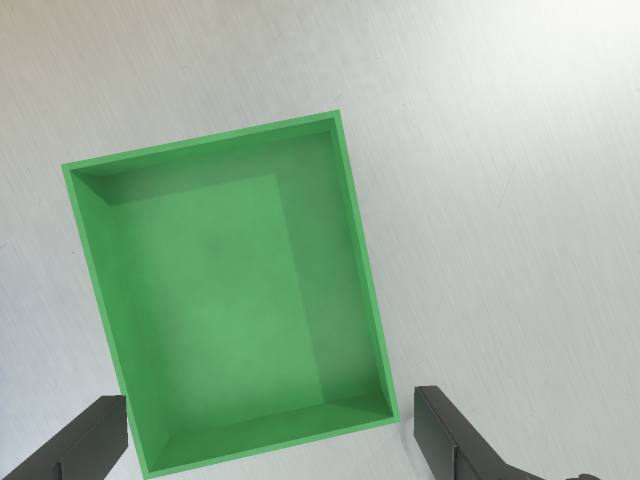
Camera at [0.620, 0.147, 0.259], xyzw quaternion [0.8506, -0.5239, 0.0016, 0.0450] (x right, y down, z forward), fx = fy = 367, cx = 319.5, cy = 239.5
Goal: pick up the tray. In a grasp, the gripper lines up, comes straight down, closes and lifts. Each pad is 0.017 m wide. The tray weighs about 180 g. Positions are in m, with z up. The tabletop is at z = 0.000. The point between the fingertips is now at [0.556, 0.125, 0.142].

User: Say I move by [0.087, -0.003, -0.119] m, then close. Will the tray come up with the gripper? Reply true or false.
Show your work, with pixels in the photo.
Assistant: Open fingertips: [278, 197] and [424, 197]
Their height above the table: 0.024 m
Way in: clear.
The fingers overlap it by 0.015 m from their tips.
Width at the pads: 0.006 m
Once gripped, the pads press on it head-on.
Weight: about 180 g
Center of mass: [246, 289], 0.093 m horizontally from the middle of where it's gripped
The pads can hold that.
Answer: true
